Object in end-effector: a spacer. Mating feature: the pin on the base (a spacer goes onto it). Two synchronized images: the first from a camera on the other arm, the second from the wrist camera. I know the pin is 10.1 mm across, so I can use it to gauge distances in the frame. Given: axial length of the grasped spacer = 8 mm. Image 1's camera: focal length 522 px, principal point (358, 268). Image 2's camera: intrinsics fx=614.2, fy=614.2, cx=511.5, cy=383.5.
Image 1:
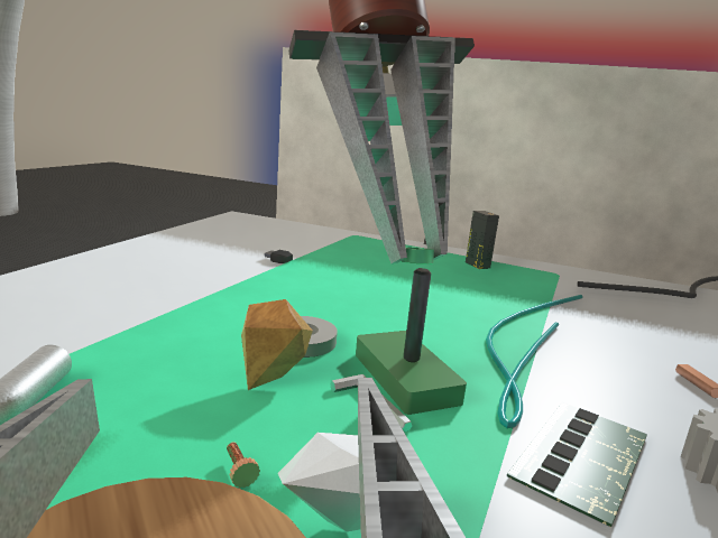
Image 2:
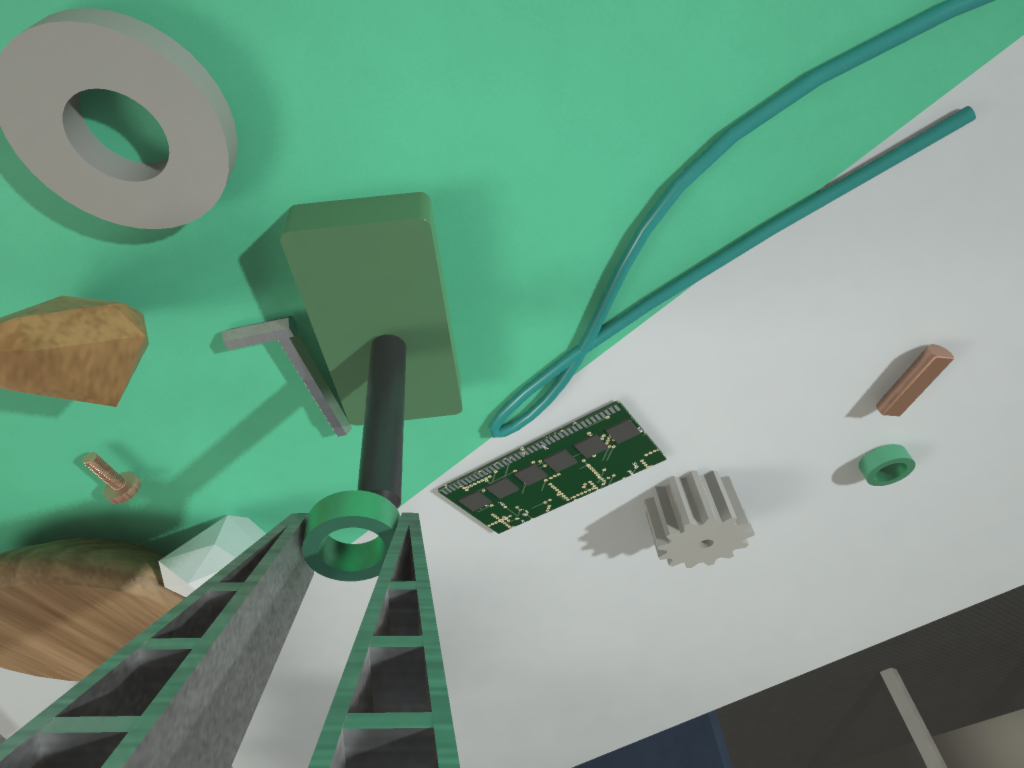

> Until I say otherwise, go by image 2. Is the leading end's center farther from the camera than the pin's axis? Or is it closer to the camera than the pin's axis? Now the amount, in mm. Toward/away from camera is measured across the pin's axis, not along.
0.4 mm closer
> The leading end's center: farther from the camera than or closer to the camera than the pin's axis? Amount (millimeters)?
0.4 mm closer
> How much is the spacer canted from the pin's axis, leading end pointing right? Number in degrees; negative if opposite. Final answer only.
-1
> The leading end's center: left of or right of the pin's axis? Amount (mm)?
4.9 mm left
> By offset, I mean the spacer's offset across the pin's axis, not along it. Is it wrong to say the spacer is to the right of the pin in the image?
Yes
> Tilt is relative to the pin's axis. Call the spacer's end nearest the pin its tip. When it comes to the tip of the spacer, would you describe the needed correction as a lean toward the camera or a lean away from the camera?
Toward
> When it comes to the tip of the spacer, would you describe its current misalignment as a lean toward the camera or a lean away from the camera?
Away
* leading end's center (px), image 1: (415, 262)
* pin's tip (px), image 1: (422, 269)
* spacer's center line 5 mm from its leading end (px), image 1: (415, 253)
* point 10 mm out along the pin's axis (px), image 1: (425, 252)
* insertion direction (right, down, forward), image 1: [-0.09, 0.95, 0.30]
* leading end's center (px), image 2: (354, 522)
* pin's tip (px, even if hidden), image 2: (378, 507)
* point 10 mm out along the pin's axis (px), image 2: (375, 547)
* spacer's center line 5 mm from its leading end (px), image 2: (353, 540)
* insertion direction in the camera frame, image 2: [-0.10, -0.71, 0.70]
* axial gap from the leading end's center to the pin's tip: 4.3 mm
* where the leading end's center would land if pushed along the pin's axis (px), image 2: (356, 506)
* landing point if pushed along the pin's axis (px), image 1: (414, 269)
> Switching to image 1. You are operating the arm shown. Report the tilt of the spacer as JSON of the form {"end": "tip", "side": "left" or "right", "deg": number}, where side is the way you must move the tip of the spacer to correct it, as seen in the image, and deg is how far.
{"end": "tip", "side": "left", "deg": 2}
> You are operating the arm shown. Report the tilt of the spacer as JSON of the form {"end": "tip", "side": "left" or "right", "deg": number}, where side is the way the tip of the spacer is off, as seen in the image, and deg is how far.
{"end": "tip", "side": "right", "deg": 2}
